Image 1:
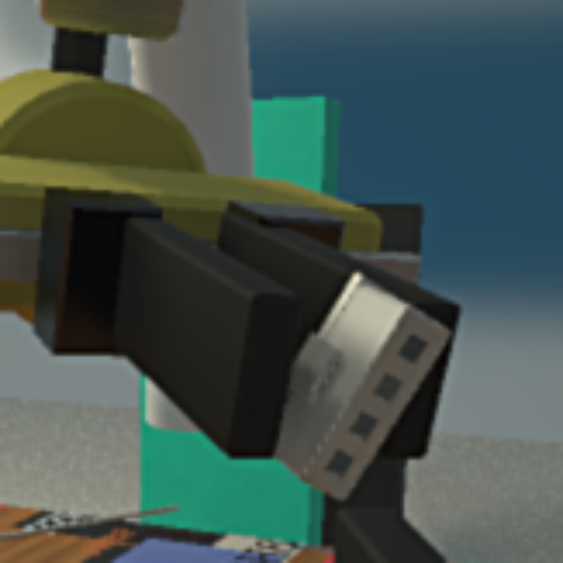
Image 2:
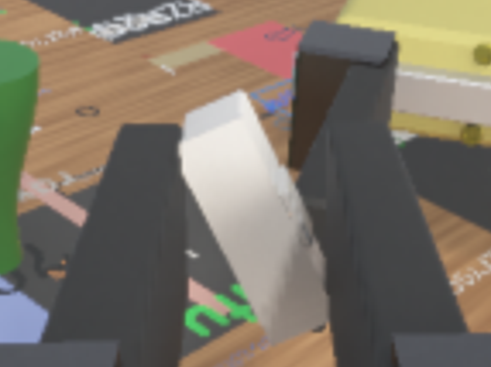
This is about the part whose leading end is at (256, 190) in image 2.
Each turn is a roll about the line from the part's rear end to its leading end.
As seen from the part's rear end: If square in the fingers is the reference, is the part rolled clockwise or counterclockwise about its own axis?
Counterclockwise

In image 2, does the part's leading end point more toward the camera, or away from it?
Away

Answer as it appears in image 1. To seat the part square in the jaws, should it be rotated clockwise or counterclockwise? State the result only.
Counterclockwise

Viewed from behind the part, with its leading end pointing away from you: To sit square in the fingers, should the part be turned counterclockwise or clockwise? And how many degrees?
Clockwise, 24°

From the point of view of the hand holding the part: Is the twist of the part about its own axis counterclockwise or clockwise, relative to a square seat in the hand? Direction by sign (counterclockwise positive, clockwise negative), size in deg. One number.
24
